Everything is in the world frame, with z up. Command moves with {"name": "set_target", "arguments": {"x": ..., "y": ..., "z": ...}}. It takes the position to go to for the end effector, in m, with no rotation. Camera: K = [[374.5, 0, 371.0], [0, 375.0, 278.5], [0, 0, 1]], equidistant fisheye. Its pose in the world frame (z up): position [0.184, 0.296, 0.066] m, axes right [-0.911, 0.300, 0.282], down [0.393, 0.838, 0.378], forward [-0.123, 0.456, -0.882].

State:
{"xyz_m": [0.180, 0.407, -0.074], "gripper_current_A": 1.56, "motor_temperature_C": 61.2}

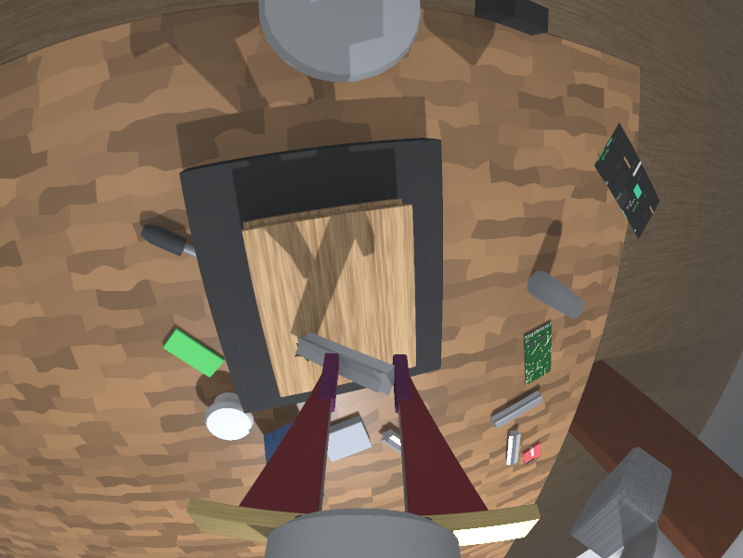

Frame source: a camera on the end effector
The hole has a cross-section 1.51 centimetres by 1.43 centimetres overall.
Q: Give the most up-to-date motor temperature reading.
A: 61.2 C
